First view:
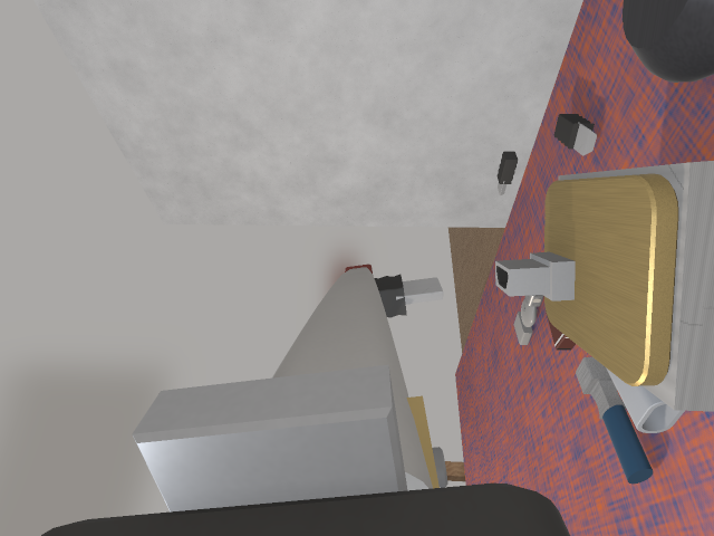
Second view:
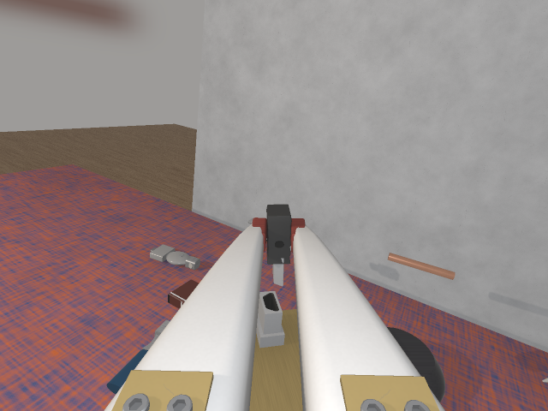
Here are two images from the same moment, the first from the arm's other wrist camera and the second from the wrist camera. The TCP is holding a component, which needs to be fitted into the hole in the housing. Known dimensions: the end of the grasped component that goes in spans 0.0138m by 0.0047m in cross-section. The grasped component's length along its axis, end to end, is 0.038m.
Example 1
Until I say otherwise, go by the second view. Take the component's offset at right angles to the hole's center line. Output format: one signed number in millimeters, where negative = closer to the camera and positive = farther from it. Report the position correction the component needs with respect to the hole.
11.7

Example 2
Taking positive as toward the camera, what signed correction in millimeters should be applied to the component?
-11.7 mm

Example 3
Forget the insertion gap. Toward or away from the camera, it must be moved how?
Away from the camera

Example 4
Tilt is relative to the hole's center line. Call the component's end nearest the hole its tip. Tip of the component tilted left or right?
Right

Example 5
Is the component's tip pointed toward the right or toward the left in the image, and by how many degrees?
Toward the right, 4°

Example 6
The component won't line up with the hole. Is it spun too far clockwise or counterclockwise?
It's spun 9° too far clockwise.

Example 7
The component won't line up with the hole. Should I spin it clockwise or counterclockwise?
Spin it 9° counterclockwise.

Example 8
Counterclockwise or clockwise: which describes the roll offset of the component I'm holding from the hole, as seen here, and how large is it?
Clockwise, 9°.

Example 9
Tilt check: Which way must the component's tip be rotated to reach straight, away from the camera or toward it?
The tip must be rotated 2° toward the camera.

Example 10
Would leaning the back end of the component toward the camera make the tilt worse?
Yes

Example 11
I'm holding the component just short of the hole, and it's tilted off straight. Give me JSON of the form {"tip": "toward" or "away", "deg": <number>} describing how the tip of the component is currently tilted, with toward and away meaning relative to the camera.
{"tip": "away", "deg": 2}

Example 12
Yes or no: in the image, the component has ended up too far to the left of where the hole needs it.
No

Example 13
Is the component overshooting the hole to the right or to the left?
right
